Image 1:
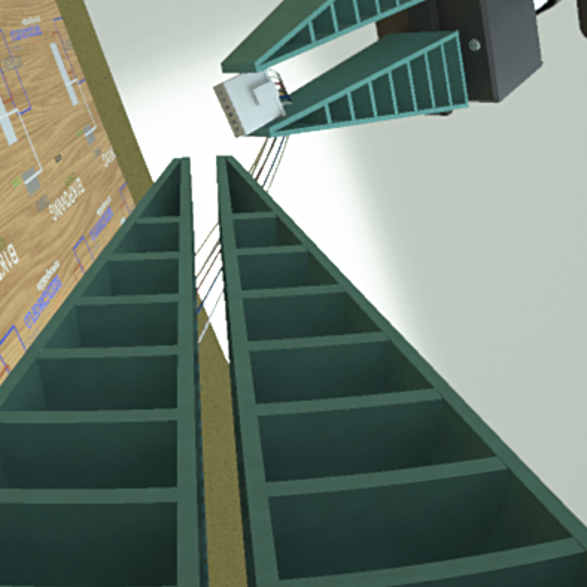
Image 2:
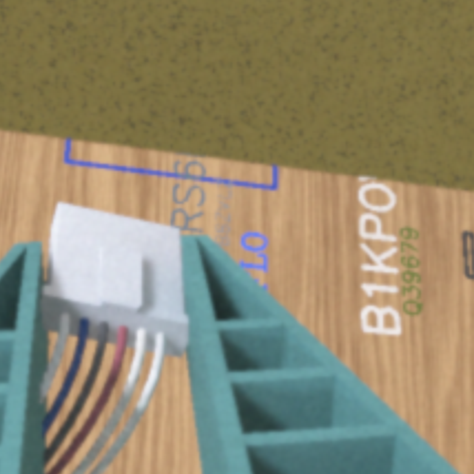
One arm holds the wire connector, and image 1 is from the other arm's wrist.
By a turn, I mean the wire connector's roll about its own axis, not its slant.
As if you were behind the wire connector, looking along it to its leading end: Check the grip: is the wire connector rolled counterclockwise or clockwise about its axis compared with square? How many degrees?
Clockwise, 16 degrees
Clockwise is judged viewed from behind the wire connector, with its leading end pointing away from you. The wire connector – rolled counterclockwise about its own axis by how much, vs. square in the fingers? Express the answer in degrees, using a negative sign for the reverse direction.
-16
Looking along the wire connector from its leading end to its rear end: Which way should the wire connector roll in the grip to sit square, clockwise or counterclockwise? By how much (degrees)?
Clockwise, 16 degrees
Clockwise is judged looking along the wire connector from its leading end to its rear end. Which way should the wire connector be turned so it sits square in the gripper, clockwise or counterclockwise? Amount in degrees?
Clockwise, 16 degrees
